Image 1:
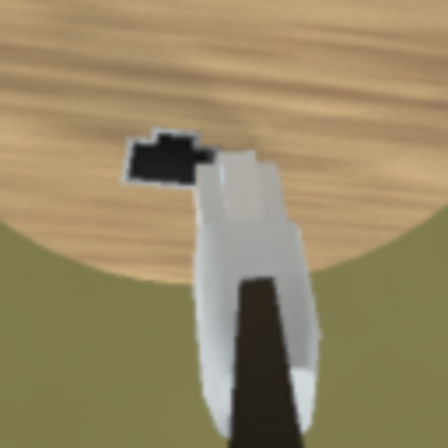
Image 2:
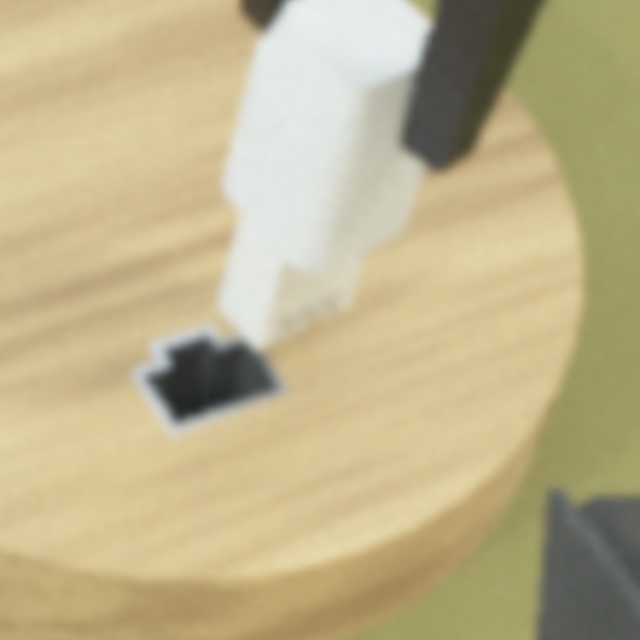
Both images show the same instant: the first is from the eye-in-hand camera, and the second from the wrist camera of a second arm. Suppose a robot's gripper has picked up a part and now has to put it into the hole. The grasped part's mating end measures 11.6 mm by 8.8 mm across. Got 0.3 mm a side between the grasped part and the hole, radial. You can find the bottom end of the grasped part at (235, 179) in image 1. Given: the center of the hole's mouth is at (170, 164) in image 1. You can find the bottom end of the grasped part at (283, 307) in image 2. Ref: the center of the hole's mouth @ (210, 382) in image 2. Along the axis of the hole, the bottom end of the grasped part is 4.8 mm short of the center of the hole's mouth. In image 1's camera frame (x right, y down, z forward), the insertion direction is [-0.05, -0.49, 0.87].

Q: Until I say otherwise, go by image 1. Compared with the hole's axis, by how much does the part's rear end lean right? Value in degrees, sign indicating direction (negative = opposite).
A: 2

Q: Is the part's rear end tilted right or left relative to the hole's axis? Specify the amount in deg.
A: Right, 2°
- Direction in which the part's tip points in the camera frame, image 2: [-0.08, 0.57, 0.82]

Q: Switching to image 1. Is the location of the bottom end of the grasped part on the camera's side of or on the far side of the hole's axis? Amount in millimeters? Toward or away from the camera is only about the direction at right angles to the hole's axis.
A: Camera's side, 0.6 mm
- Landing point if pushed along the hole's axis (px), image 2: (276, 337)
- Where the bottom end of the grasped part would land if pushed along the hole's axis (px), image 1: (233, 157)
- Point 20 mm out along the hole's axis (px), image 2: (239, 252)
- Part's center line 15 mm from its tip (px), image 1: (245, 256)
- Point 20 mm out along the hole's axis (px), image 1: (172, 265)
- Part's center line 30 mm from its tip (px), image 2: (344, 95)

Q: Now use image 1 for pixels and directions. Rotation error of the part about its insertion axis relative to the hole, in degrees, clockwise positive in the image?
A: -7

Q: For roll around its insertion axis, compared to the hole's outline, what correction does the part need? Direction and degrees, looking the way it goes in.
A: Clockwise 7°

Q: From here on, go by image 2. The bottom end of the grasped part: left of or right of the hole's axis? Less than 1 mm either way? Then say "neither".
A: Right
